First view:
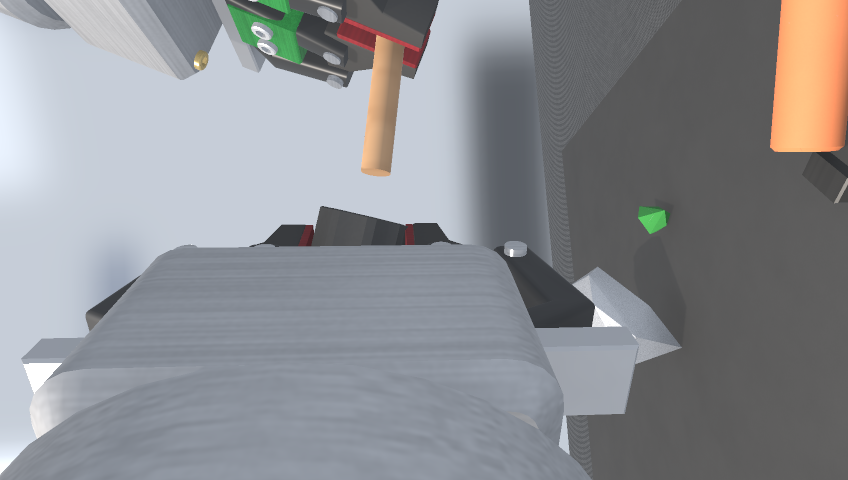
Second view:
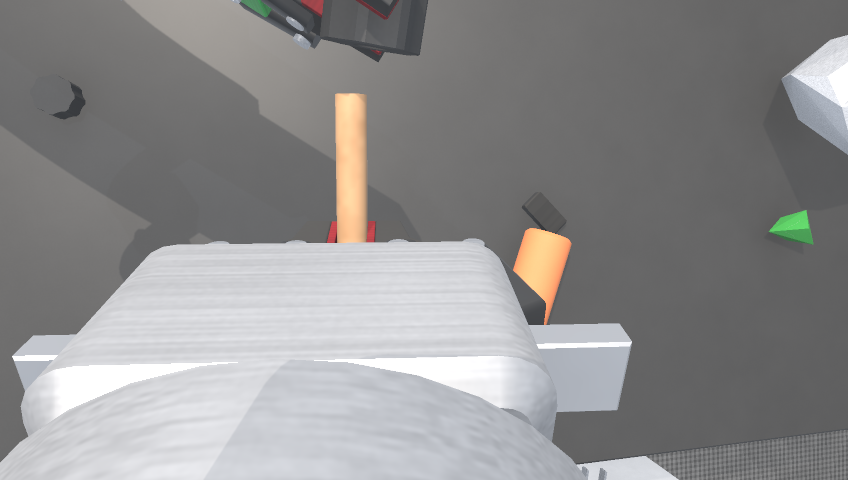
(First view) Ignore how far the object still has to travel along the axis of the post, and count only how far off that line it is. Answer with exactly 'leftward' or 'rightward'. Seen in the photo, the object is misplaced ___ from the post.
leftward
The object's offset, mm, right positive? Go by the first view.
-1.1 mm
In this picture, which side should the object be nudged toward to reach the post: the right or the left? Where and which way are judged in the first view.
It should be nudged toward the right.
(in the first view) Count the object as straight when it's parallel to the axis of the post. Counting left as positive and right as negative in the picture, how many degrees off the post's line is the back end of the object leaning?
6.6°
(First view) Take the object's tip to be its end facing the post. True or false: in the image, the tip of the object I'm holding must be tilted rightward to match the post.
False
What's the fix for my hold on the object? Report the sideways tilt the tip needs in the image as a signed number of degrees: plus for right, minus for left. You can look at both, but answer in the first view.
-6.6°
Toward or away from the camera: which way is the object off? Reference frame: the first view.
Away from the camera
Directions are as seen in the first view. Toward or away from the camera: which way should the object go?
Toward the camera
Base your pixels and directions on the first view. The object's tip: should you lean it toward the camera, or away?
away
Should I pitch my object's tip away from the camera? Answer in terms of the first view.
Yes.
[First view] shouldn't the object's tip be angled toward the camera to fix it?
no
